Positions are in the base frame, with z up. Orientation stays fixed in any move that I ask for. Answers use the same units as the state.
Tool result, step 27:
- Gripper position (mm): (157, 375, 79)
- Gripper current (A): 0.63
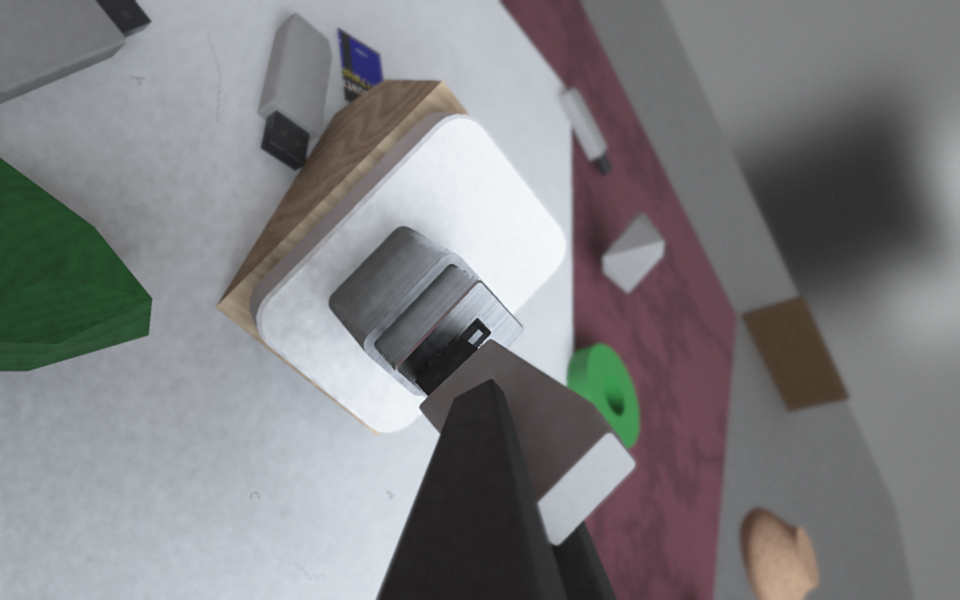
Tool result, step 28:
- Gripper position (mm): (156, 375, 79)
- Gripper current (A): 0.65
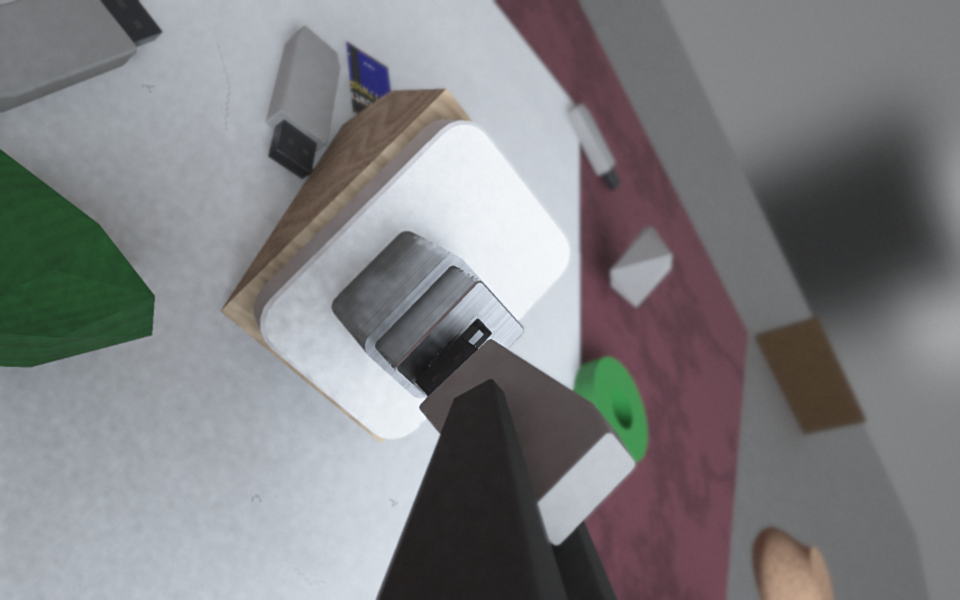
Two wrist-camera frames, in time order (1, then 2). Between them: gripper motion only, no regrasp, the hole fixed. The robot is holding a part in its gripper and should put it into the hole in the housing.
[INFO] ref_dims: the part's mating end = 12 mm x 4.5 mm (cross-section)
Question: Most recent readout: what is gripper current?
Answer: 0.65 A
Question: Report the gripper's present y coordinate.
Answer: 375 mm
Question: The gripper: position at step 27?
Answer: (157, 375, 79)
